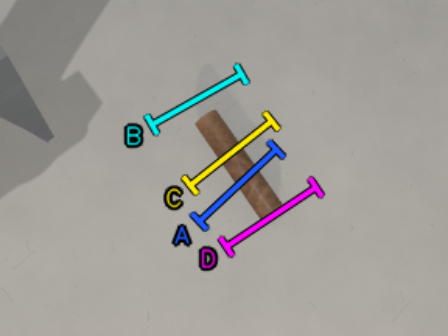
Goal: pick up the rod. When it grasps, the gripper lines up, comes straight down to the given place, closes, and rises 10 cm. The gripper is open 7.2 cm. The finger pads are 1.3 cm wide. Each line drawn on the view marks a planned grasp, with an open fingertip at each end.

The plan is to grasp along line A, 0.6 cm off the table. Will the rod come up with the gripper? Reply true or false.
true
